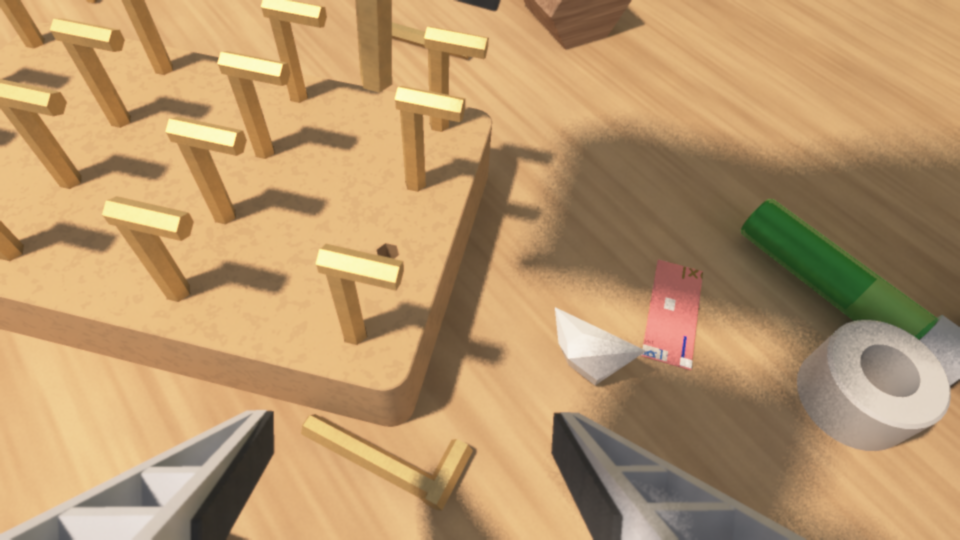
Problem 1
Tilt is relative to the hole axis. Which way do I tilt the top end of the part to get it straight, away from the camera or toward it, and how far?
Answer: Away from the camera, 7 degrees
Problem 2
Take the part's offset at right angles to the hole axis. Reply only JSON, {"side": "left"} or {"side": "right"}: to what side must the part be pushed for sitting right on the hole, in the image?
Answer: {"side": "left"}
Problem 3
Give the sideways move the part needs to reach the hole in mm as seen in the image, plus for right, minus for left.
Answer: -2.3 mm
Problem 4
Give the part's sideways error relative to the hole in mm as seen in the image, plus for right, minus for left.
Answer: +2.3 mm
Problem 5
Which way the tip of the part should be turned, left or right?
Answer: It should be turned to the right.
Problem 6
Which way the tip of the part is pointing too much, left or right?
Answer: It points too much to the left.
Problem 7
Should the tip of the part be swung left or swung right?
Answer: It should be swung right.
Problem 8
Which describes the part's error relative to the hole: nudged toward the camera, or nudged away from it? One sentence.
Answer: It's nudged toward the camera.
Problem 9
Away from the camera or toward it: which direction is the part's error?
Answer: Toward the camera.
